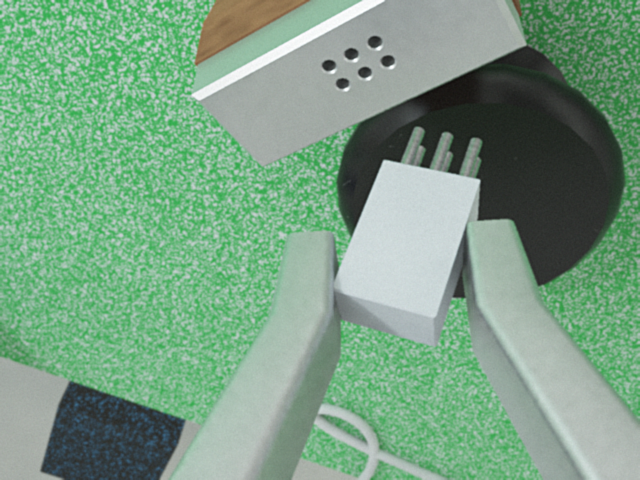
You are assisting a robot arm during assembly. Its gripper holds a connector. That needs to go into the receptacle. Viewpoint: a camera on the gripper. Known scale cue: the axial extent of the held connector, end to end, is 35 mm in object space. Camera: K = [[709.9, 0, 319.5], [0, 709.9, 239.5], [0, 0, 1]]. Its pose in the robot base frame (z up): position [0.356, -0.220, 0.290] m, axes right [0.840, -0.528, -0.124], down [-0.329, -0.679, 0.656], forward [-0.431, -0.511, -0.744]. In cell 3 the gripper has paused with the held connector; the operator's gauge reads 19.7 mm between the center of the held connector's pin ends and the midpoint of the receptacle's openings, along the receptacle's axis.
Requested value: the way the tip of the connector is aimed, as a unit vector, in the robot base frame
[0.38, 0.14, -0.92]
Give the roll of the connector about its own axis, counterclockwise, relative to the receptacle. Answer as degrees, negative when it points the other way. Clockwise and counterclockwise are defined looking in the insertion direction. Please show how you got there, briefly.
Across its tip, its midline runs from [416, 139] to [479, 151]
Matched to the receptacle, that would run from [419, 148] to [477, 142]
So it's rolled about 26° clockwise
Final answer: -26
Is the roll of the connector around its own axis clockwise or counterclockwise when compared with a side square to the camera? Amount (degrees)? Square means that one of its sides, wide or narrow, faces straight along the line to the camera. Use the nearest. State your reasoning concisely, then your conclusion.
Across its tip, its midline runs from [416, 139] to [479, 151]
Square to the camera, that would run from [416, 135] to [478, 156]
So it's rolled about 12° counterclockwise
Final answer: Counterclockwise, 12°
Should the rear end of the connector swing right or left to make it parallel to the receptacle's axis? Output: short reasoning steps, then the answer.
Tip at [447, 145]
30 mm back along its center line: [395, 289]
If it were straight, that would be at [465, 283]
The difference has a component of 70.3 px left
At about 6.56 px/mm, that's 70.3 / 6.56 = 10.7 mm
Its rear end leans asin(10.7 / 30) = 21° that way, so its tip points right
Final answer: Right
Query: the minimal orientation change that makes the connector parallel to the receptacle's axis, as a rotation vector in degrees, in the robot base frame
[2, 22, 4]
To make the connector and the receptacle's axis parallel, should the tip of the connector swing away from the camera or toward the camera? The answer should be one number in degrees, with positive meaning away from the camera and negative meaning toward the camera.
7
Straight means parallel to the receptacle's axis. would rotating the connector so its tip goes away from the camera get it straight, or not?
yes
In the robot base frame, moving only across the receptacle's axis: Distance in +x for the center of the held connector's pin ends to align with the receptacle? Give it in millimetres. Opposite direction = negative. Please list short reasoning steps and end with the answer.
Move right ≈ -15.1 mm, along [0.91, -0.40, -0.08]
Move away from the camera ≈ -4.7 mm, along [-0.41, -0.89, -0.17]
x: -15.1 × 0.91 + -4.7 × -0.41 = -11.8 mm
Final answer: -11.8
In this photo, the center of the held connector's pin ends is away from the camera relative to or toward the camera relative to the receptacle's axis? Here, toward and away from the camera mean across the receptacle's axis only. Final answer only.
Away
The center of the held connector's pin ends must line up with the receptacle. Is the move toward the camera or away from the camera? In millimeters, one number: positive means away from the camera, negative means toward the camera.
-4.7
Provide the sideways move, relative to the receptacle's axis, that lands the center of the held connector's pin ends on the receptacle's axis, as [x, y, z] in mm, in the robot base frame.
[-11.8, 10.3, 2.0]
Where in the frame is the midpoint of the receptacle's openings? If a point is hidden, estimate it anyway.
[358, 64]
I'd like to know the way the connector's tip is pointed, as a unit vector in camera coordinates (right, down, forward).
[0.35, -0.82, 0.45]
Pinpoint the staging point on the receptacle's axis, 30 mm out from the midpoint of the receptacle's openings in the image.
[360, 176]
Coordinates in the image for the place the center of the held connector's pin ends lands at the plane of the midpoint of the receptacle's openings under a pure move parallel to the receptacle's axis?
[438, 75]
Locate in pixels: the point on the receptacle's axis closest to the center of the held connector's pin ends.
[359, 134]
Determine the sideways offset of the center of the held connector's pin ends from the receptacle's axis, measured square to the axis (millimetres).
15.8 mm
